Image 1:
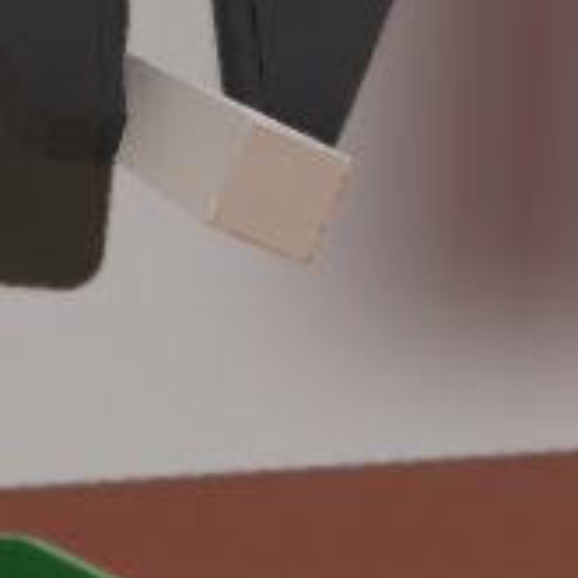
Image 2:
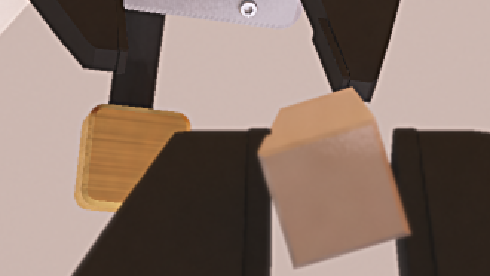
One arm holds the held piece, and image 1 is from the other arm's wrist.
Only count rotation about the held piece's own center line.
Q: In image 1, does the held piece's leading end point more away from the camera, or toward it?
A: Toward
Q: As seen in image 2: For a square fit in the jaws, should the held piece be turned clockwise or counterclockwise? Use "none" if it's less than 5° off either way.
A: Clockwise
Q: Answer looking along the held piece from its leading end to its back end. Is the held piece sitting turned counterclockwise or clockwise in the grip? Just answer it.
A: Clockwise
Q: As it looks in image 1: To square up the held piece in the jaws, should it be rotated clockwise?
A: No
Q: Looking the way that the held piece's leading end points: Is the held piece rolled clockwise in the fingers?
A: No
